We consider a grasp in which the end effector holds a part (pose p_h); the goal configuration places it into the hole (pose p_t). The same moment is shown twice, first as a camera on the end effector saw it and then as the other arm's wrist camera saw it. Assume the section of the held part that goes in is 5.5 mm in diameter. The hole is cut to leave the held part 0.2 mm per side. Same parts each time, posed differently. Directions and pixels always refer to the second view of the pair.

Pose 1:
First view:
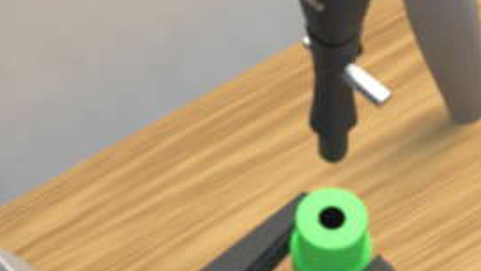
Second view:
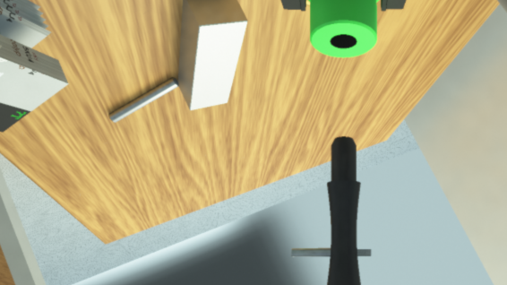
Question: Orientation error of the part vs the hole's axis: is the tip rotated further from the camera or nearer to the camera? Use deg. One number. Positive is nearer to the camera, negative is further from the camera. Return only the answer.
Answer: 0
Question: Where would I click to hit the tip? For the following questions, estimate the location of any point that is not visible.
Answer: (343, 139)
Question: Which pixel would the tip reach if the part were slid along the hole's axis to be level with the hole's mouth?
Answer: (343, 41)

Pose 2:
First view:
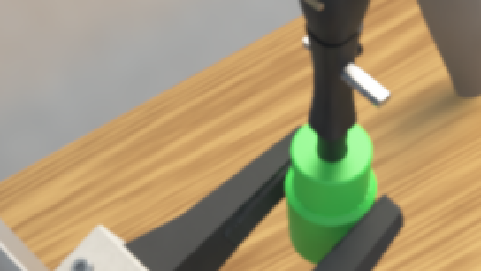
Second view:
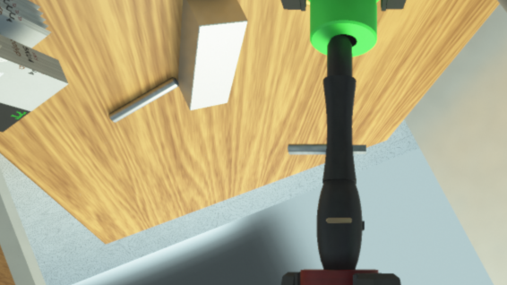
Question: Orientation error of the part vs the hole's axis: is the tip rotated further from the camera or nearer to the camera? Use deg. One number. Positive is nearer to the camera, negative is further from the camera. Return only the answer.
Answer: 0
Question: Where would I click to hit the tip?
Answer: (339, 40)
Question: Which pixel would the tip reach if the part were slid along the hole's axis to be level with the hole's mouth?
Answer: (339, 39)

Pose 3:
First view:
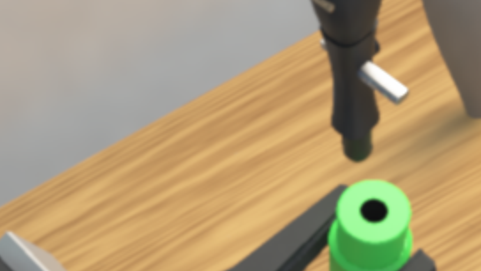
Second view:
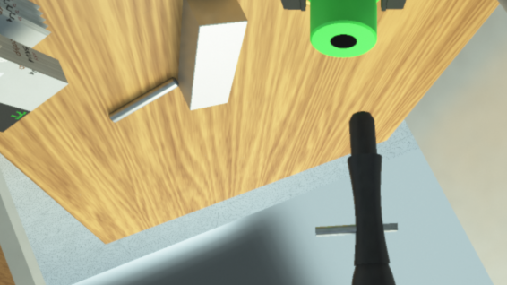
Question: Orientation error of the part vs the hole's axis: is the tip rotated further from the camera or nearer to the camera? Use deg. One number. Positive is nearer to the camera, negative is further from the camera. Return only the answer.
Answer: -3
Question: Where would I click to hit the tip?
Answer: (361, 115)
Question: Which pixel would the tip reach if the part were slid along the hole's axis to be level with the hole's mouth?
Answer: (361, 37)

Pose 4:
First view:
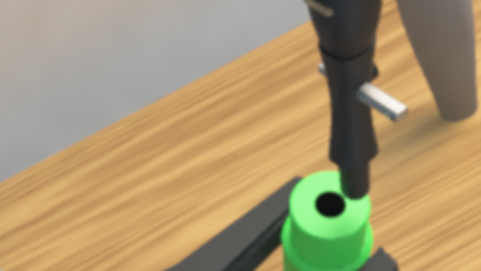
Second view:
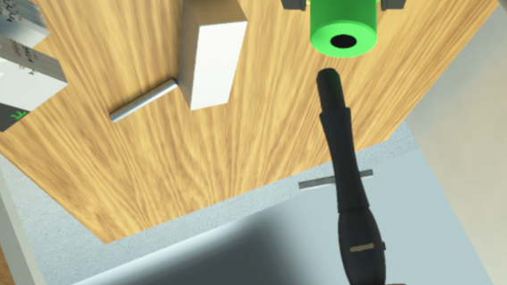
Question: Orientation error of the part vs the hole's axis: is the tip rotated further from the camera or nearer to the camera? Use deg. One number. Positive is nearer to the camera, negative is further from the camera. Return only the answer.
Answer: 2
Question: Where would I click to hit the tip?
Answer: (326, 71)
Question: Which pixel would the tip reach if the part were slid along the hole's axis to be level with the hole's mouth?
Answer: (326, 46)
